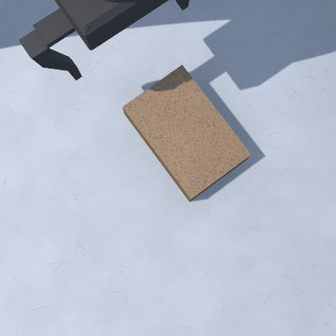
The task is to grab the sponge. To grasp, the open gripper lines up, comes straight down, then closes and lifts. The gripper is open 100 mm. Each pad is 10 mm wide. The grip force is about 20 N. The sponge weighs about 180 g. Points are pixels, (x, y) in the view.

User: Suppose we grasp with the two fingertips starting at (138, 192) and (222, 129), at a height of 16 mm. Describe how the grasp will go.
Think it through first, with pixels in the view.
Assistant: Way in: a finger hits the sponge at (221, 121).
Answer: A finger hits the sponge on the way in.
